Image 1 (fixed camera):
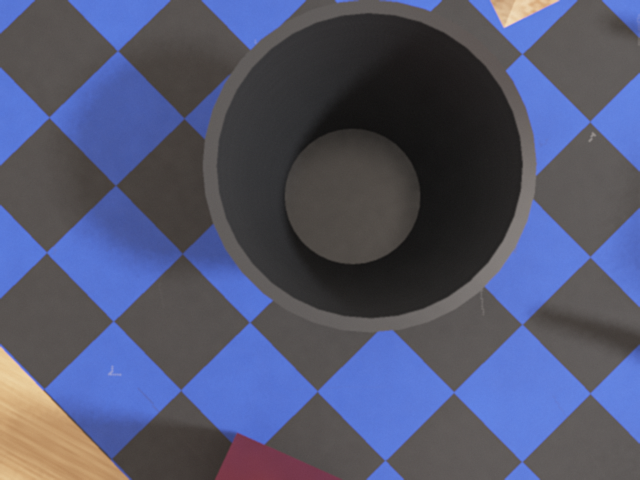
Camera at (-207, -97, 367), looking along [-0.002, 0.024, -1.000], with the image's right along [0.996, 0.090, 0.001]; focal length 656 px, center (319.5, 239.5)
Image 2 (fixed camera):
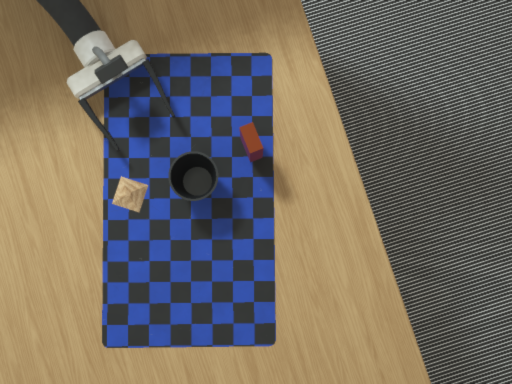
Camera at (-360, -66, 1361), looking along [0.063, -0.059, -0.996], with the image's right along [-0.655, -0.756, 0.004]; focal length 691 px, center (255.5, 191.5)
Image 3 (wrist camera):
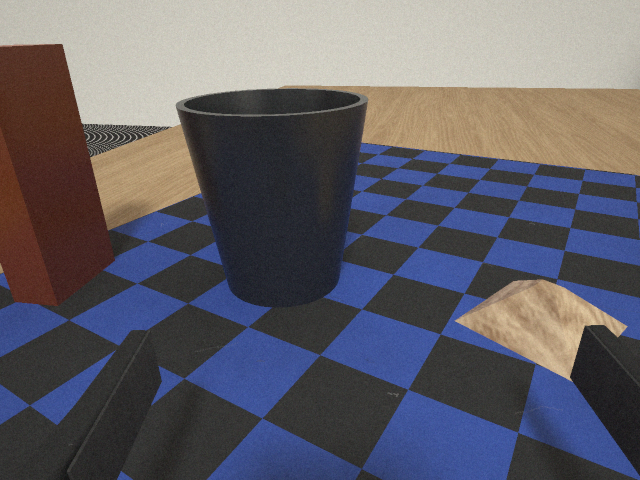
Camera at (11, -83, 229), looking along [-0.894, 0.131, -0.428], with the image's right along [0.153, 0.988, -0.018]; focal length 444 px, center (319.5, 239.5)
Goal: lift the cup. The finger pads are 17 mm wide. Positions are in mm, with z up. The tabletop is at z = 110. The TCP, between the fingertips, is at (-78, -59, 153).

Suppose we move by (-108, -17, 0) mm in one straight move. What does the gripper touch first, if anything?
Nothing

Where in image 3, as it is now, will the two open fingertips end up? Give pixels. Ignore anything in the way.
(159, 211) and (390, 208)

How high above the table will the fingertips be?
43 mm

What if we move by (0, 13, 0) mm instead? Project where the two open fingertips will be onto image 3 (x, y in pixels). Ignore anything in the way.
(207, 350) and (621, 346)

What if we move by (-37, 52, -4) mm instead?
(328, 280) and (638, 276)

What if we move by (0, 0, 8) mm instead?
(150, 330) and (584, 325)

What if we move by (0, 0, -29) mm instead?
(174, 436) and (553, 433)
